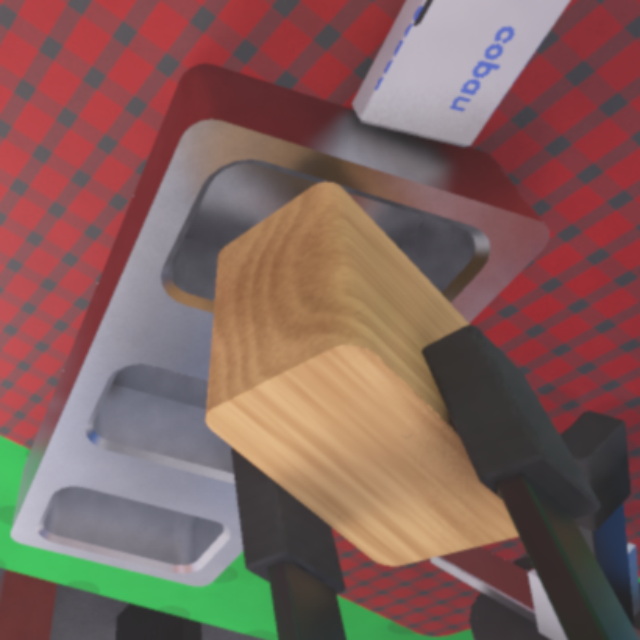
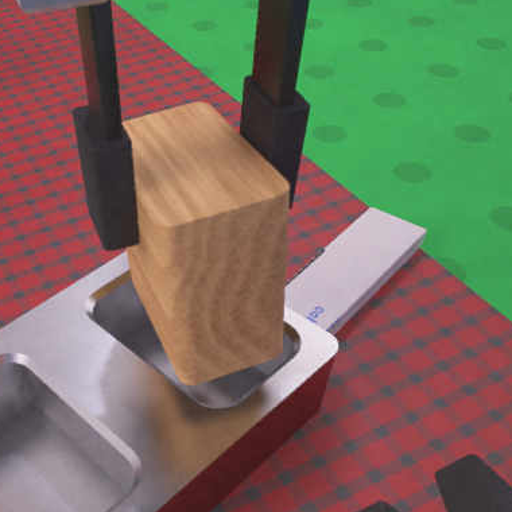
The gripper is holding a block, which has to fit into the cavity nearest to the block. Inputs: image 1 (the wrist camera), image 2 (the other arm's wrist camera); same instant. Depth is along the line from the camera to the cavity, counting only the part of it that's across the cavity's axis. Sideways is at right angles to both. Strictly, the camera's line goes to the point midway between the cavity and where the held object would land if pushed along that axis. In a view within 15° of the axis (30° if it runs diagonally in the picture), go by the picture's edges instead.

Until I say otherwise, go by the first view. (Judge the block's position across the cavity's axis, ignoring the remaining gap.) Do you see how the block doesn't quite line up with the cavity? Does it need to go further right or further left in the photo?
It needs to go further left.

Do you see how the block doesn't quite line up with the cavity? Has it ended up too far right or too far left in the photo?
It's ended up too far right.

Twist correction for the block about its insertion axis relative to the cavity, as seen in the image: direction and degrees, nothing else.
counterclockwise 25.2°

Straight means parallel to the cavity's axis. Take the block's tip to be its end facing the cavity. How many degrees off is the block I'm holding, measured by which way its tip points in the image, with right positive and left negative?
4.9°

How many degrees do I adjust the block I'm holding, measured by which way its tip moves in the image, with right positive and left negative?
-4.9°

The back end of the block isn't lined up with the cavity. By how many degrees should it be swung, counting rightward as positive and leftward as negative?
+4.9°

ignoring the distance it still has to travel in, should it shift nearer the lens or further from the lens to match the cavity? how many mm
nearer the lens, 3.4 mm

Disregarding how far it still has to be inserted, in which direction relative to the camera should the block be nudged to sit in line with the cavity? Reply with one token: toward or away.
toward

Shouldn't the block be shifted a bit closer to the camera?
Yes

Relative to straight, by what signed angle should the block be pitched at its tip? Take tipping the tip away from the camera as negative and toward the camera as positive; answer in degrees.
+3.4°

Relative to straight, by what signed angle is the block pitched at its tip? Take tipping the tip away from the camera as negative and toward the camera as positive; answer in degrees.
-3.4°
